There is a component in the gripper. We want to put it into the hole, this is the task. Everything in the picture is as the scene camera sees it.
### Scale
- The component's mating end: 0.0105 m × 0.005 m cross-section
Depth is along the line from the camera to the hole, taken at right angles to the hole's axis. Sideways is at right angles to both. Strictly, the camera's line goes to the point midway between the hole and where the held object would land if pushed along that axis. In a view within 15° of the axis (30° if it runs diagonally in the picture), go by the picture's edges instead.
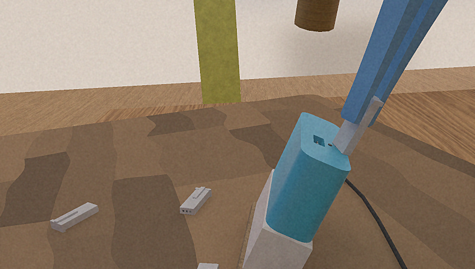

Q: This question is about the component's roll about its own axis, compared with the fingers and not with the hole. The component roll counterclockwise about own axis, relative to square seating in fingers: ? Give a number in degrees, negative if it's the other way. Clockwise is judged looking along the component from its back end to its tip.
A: -23
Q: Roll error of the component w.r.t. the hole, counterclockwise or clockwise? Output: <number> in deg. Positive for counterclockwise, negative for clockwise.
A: 28
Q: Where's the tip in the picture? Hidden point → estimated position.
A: (340, 149)
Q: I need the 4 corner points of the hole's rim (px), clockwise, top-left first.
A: (313, 134), (323, 139), (325, 147), (313, 142)
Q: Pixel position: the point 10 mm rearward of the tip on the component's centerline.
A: (351, 131)
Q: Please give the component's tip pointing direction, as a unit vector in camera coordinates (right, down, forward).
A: [-0.39, 0.84, 0.39]
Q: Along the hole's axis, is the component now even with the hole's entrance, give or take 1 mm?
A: Yes
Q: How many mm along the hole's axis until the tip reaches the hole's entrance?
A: 0 mm
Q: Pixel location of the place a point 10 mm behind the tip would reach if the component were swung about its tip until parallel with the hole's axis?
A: (350, 131)
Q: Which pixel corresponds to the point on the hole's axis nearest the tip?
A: (319, 139)
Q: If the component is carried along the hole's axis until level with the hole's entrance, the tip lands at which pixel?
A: (340, 150)
